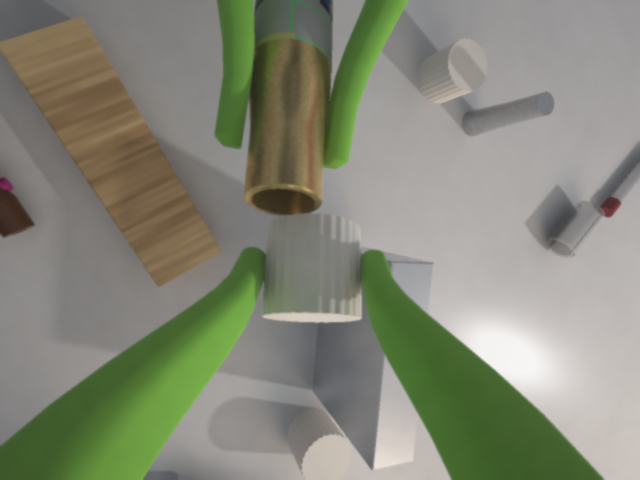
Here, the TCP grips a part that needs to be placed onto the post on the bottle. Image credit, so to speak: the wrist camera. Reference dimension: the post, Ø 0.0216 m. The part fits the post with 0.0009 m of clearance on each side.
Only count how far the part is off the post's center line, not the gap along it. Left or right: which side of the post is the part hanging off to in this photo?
right
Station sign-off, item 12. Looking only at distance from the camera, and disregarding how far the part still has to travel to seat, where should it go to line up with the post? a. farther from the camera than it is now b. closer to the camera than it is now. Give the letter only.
b
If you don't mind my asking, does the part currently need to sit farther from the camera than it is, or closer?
closer
